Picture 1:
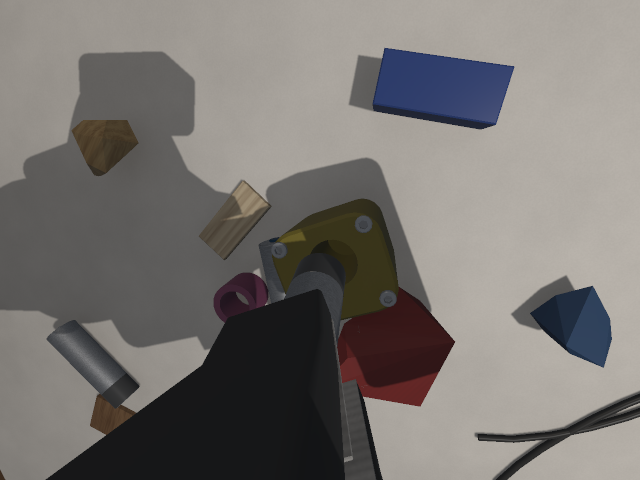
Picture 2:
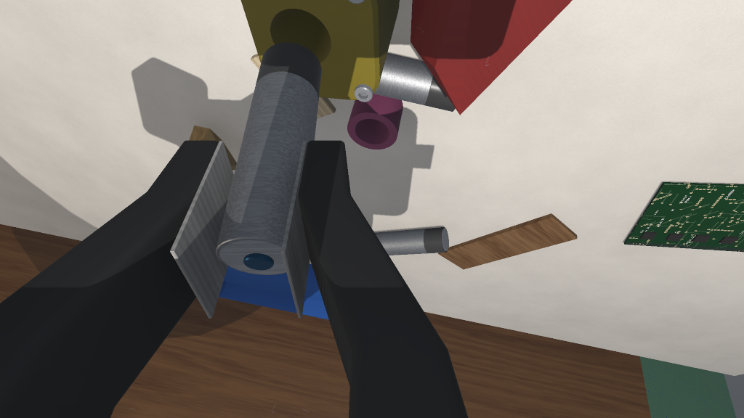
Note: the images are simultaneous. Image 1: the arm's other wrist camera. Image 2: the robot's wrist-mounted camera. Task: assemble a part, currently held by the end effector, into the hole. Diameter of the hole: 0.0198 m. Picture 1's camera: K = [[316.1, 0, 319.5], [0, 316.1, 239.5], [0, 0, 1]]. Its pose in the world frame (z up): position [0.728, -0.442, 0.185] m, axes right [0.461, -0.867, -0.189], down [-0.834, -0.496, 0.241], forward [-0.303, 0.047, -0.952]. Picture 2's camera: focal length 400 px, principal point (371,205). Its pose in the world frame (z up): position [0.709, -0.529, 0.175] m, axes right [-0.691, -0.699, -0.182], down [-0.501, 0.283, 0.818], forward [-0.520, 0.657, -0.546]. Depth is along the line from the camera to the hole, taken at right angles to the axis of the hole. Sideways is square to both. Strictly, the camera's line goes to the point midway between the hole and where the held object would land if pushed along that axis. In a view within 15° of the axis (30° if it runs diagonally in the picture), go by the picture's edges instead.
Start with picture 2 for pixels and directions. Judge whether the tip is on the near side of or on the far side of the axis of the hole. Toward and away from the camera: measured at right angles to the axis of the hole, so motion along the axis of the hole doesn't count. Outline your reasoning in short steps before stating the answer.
Picture 2: tip at (292,68), hole at (300,38)
Picture 1: tip at (320,274), hole at (332,263)
Let g be the gap along the axis, d the offset away from picture 2's camera, and s the offset to the right in picture 2
s ≈ 1.3 mm
In picture 2 it looks 8.8 mm out along the axis: 0.63 g + 0.78 d - 0.01 s = 8.8
In picture 1 it looks -2.2 mm across the axis (right is positive): -0.98 d + 0.21 s = -2.2
Solving: g = 10.9 mm, d = 2.5 mm
Answer: Far side
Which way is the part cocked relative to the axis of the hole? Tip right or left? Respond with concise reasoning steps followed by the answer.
Tip at (292,68)
50 mm back along its center line: (269,202)
If it were straight, that would be at (231,199)
The difference has a component of 34.8 px right
At about 4.34 px/mm, that's 34.8 / 4.34 = 8.0 mm
Its tail end leans asin(8.0 / 50) = 9° that way, so its tip points left
Answer: Left
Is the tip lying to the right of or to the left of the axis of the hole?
Right
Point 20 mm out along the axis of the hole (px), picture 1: (323,282)
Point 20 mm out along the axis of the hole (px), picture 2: (281,79)
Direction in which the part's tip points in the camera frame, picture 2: [0.00, -0.83, 0.55]
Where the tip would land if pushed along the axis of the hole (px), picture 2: (301,46)
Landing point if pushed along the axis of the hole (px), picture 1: (326,265)
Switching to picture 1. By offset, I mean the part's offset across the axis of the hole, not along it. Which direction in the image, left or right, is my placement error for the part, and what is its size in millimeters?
Left, 2.2 mm
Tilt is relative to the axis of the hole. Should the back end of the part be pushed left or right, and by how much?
Left, 7°
